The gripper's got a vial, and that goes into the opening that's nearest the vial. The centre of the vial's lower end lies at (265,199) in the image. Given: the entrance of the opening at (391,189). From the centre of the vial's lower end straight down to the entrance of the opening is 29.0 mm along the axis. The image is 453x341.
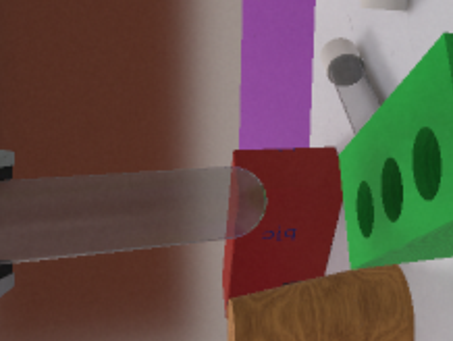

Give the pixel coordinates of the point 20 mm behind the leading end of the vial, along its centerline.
(157,208)
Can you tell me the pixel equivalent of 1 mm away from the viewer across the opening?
1.5
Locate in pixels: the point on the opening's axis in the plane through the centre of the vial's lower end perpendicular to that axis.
(262,198)
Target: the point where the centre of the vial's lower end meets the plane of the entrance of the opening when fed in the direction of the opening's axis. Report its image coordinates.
(398,190)
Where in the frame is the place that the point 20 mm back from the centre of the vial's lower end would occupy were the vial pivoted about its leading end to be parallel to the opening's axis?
(157,206)
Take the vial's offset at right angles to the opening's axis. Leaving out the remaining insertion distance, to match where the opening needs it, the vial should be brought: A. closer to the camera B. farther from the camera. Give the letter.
B
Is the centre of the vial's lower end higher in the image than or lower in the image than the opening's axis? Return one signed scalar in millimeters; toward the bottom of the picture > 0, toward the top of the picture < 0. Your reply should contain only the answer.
0
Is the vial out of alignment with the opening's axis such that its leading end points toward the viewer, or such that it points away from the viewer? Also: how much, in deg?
0°
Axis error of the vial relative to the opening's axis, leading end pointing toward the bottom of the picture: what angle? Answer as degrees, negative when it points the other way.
-1
